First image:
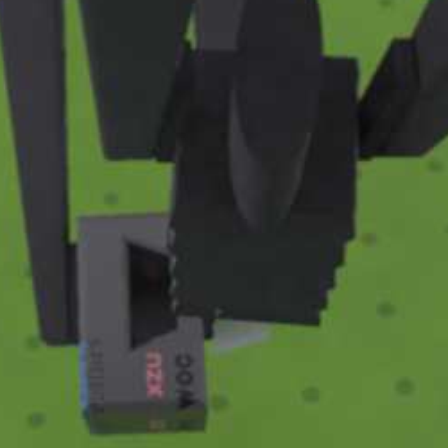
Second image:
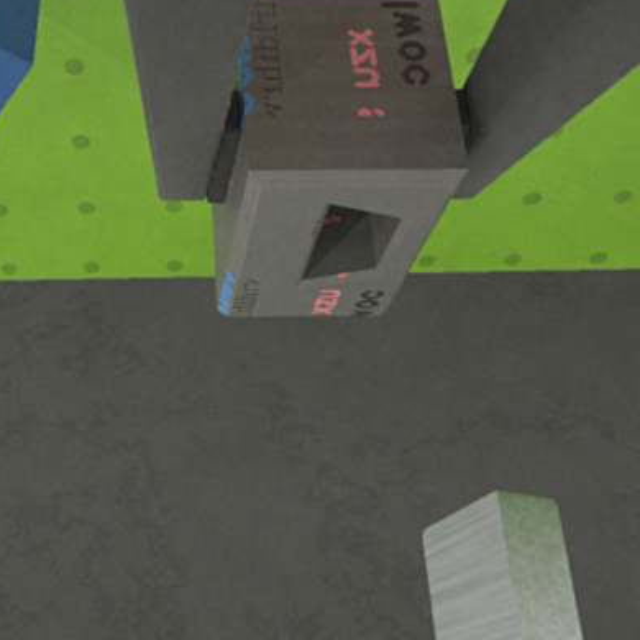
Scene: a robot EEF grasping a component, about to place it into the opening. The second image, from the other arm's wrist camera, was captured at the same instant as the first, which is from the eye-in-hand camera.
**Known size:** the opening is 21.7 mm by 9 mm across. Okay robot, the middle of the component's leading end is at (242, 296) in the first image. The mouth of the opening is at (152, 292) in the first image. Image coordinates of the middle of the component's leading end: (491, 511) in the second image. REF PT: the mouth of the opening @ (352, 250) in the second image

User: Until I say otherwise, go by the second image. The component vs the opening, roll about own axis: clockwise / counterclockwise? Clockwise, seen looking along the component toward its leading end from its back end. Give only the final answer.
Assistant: clockwise
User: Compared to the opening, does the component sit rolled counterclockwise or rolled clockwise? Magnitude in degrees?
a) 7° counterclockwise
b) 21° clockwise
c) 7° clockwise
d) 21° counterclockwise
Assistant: c
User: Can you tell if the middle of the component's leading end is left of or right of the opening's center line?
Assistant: right
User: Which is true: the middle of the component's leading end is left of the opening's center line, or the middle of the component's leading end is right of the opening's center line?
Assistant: right
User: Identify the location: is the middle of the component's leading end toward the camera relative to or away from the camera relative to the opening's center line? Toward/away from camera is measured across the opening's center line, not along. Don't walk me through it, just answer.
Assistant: away
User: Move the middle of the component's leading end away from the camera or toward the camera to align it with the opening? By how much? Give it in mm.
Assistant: toward, 14.1 mm
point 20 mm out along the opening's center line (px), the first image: (149, 259)
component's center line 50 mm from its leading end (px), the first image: (260, 180)
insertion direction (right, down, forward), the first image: [0.08, 0.35, 0.94]
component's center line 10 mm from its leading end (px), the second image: (506, 601)
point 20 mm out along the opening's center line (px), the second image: (371, 411)
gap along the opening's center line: 29.1 mm
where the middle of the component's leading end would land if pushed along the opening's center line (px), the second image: (454, 283)
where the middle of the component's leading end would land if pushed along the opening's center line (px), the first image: (235, 340)
